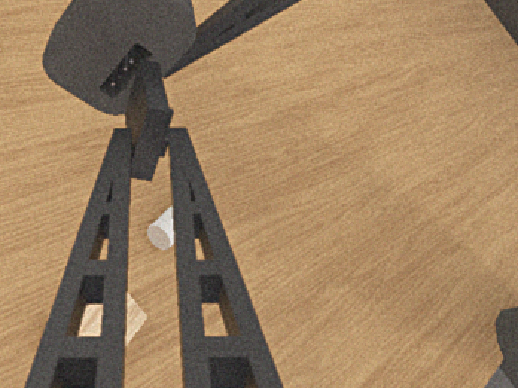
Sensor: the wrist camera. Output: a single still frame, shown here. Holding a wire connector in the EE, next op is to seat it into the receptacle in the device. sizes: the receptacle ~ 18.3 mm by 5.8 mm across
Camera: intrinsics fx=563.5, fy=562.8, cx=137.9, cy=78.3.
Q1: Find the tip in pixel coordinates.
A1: (141, 89)
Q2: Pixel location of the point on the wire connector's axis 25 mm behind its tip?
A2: (149, 139)
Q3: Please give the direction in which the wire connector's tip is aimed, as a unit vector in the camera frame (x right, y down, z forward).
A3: [-0.07, -0.45, 0.89]
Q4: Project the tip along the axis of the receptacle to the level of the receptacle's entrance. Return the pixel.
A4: (141, 82)
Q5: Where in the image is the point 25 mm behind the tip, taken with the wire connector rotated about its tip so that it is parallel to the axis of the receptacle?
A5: (140, 140)
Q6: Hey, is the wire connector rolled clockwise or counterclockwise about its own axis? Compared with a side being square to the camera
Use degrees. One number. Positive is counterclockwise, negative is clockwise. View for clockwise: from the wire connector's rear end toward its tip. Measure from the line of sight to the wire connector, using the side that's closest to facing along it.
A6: -22
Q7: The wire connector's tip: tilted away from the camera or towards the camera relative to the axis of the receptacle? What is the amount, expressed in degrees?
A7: Away, 1°
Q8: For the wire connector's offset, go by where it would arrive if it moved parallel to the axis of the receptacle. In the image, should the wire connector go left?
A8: Yes
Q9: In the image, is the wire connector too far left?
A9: No
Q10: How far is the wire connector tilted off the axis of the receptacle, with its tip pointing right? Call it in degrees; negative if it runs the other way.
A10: -4
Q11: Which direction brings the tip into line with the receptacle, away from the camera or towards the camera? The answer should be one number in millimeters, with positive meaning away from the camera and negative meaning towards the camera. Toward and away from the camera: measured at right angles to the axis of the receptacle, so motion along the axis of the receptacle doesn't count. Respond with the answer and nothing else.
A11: -3.2
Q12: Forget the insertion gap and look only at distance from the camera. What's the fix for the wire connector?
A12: Move it toward the camera.
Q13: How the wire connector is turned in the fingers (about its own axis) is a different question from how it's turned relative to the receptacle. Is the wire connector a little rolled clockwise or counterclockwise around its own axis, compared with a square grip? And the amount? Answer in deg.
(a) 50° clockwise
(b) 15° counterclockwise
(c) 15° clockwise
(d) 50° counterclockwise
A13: c
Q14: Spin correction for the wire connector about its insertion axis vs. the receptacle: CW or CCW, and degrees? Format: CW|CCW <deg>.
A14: CW 22
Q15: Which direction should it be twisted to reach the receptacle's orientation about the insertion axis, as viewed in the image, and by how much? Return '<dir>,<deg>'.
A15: clockwise,22
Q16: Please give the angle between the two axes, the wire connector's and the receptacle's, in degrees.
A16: 5°
